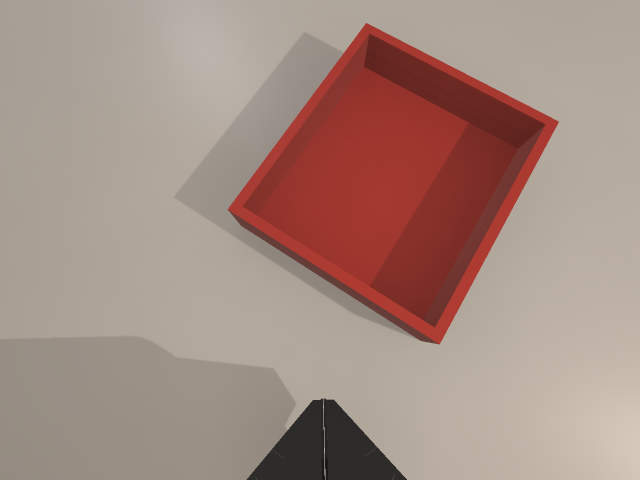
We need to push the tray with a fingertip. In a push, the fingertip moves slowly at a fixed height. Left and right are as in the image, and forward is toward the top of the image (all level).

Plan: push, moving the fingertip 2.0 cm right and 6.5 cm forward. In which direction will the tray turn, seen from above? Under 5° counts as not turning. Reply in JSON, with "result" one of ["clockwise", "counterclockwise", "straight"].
{"result": "straight"}

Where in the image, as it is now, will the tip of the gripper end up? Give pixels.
[374, 229]

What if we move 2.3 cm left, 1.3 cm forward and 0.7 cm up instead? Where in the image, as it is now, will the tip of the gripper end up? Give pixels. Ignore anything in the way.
[254, 373]

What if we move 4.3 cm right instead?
[446, 410]

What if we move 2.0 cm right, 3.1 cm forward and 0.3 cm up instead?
[379, 319]

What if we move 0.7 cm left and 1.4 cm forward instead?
[304, 367]
